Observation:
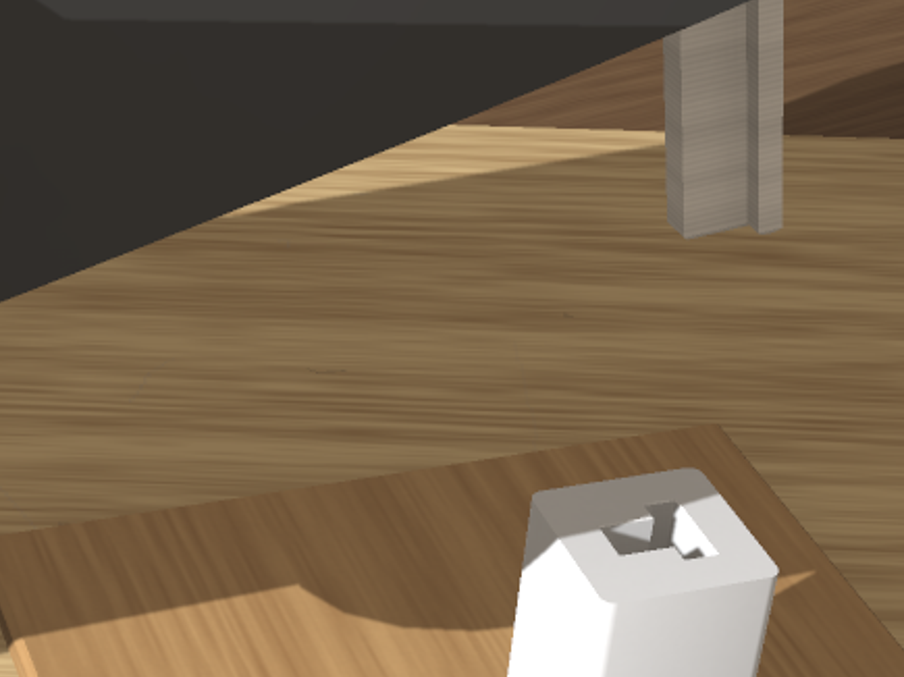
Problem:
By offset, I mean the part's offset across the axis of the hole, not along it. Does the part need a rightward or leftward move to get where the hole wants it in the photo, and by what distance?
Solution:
Leftward, 1 mm
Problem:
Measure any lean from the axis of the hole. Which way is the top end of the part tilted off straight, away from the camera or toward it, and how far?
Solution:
Away from the camera, 2.0 degrees
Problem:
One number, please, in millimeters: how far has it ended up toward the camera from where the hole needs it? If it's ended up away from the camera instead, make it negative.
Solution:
+6 mm
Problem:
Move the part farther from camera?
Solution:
Yes
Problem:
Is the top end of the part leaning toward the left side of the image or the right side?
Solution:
Left side
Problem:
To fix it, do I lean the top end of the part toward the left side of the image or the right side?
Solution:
Right side
